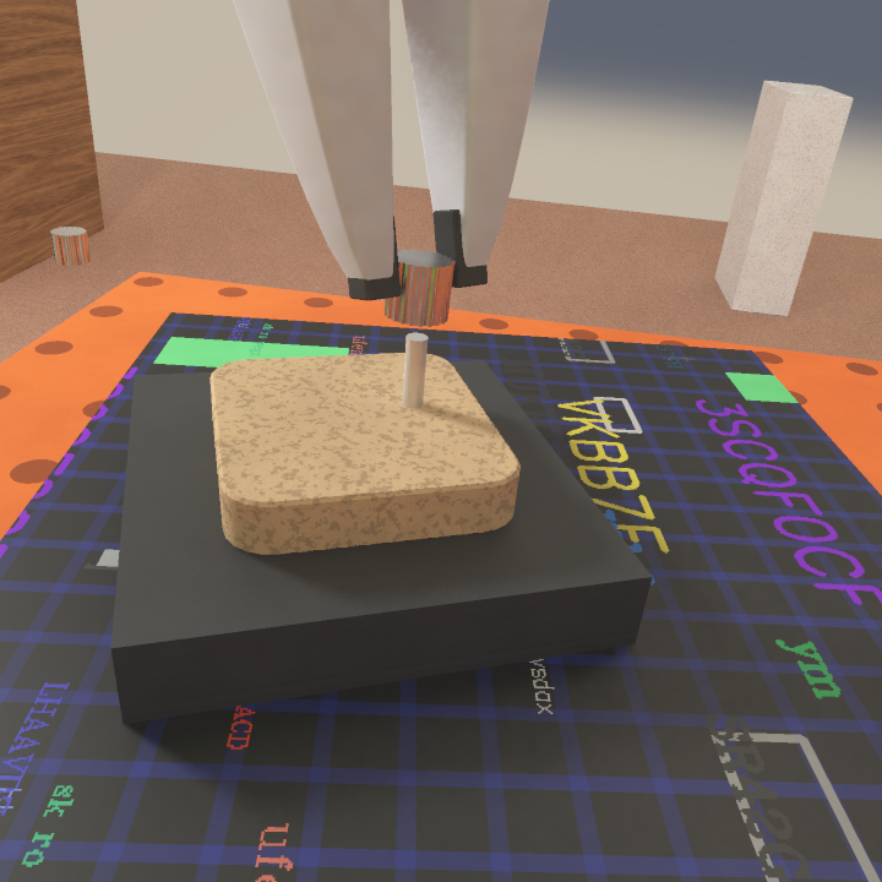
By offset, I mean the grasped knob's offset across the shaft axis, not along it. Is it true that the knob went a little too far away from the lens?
No

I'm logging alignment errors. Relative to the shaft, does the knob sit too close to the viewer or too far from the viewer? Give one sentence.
It sits too close to the viewer.

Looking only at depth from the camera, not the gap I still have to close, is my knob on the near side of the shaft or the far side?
It's on the near side.

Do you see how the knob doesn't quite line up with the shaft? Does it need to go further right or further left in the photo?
It needs to go further right.

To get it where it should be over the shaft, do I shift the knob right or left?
right

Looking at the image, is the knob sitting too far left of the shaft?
Yes

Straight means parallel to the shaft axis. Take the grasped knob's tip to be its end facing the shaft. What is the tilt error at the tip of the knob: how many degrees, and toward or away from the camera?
3° toward the camera

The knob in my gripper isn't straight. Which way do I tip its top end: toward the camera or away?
Toward the camera.

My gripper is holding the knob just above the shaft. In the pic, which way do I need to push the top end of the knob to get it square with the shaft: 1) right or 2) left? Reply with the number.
2

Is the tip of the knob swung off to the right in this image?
No.
